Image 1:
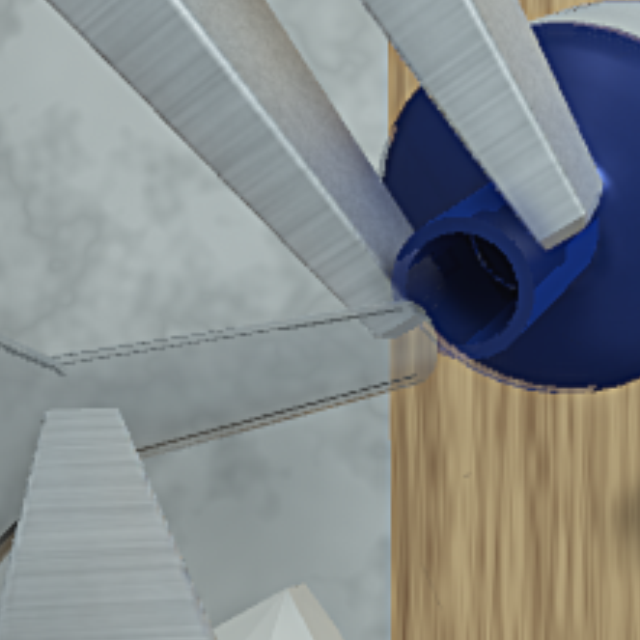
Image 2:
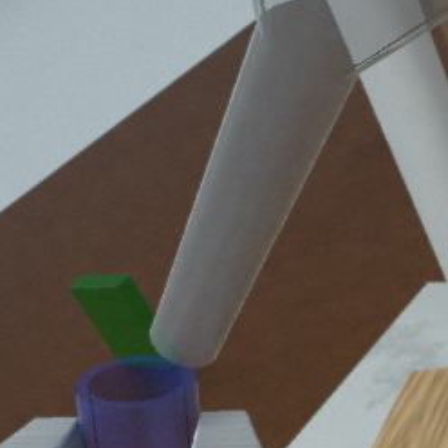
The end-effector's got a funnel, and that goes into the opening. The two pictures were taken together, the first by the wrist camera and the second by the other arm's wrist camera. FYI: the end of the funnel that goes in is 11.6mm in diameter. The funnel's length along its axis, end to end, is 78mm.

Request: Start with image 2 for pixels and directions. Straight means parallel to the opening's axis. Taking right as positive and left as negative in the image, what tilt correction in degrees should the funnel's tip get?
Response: 20.0°

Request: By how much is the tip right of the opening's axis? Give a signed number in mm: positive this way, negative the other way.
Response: 7

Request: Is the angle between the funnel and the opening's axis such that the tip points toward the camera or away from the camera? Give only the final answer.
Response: Away

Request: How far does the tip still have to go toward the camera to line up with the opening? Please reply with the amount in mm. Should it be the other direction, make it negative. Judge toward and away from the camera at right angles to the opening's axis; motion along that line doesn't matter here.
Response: 1

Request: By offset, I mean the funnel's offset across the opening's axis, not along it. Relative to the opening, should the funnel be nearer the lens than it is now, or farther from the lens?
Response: Nearer
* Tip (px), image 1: (408, 342)
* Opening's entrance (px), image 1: (461, 289)
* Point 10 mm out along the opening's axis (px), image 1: (432, 312)
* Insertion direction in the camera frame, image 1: [0.44, -0.29, 0.85]
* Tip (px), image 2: (184, 342)
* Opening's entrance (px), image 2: (136, 380)
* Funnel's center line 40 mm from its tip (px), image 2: (297, 75)
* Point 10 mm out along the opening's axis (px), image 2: (128, 310)
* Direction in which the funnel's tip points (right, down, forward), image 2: [-0.39, 0.66, 0.65]
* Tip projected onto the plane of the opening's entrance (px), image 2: (186, 373)
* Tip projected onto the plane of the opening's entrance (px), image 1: (421, 331)
